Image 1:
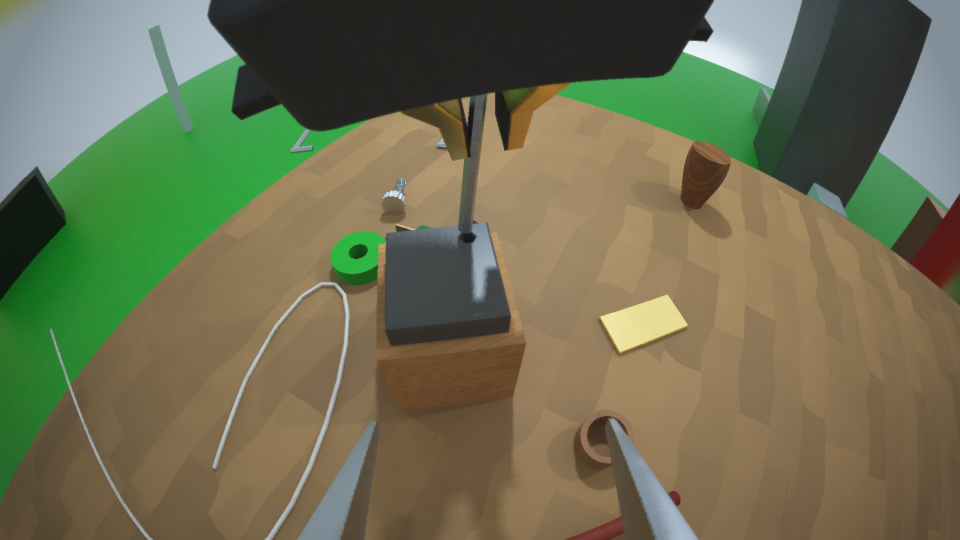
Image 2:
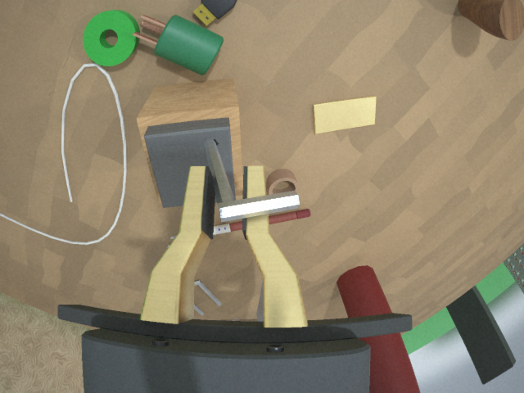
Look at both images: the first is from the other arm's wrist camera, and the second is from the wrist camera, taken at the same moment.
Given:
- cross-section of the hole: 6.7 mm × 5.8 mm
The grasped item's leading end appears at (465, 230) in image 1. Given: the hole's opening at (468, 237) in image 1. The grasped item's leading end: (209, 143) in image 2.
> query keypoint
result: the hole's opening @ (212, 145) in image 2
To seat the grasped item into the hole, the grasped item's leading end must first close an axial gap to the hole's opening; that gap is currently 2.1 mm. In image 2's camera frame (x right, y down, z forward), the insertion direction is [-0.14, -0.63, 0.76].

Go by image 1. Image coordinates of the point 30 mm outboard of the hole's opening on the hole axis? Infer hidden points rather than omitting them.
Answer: (467, 182)
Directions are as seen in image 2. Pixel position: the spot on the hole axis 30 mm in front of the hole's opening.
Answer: (212, 176)
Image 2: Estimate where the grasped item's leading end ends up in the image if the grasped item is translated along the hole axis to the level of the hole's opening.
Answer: (209, 141)
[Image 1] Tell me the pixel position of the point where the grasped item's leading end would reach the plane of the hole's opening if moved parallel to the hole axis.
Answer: (465, 233)
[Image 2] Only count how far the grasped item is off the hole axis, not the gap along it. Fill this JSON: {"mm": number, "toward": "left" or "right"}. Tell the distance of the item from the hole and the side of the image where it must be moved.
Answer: {"mm": 1.3, "toward": "right"}
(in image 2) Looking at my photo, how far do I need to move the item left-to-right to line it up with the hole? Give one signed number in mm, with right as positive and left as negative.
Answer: +1.3 mm
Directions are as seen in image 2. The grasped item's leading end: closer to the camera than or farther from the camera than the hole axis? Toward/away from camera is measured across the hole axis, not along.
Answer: closer
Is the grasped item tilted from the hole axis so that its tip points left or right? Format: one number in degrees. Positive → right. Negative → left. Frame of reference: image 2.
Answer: -6
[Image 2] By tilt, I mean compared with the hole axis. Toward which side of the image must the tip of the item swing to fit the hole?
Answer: Right
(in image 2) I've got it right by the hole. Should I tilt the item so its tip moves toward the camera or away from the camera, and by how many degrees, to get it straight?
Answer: Tip toward the camera, 10°
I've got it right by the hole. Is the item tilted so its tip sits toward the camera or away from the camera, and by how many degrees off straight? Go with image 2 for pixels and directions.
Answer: Tip away from the camera, 10°
